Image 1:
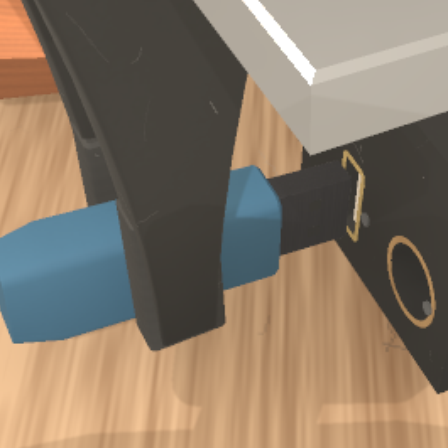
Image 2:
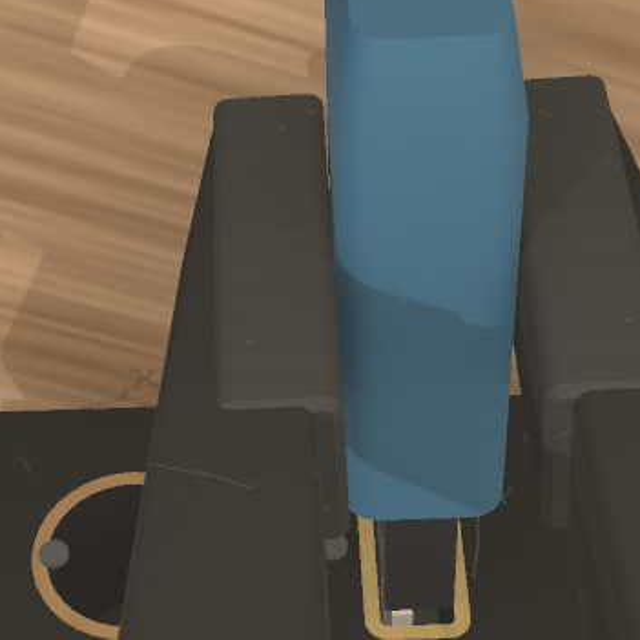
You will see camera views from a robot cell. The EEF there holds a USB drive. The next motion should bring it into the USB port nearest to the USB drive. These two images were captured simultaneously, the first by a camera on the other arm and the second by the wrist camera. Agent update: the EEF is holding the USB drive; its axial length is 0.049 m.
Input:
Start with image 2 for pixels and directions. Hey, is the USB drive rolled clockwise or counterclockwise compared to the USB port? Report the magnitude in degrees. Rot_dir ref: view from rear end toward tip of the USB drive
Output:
0°
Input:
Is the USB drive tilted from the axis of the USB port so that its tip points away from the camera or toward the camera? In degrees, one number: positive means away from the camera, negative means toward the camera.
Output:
0
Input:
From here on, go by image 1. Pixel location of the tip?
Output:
[342, 198]
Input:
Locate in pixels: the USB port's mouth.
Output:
[350, 196]
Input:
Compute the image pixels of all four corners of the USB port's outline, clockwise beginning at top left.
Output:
[346, 155], [361, 176], [354, 236], [340, 215]
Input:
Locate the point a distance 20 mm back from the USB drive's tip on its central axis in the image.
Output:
[214, 234]
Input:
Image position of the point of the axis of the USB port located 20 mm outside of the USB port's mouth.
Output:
[222, 231]
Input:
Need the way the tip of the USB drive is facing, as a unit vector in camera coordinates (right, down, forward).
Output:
[0.85, -0.27, 0.46]
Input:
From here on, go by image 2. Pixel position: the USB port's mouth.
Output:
[410, 545]
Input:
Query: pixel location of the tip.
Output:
[412, 533]
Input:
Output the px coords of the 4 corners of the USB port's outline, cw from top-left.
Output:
[369, 471], [439, 469], [455, 624], [380, 626]
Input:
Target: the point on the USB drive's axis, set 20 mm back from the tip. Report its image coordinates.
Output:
[416, 334]
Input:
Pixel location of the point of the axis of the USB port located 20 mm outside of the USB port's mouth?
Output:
[417, 349]
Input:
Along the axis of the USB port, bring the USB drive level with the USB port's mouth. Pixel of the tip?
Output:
[411, 545]
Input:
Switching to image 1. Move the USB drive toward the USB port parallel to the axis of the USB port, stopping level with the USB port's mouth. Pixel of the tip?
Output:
[350, 196]
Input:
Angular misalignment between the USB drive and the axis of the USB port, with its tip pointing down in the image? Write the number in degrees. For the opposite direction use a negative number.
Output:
0
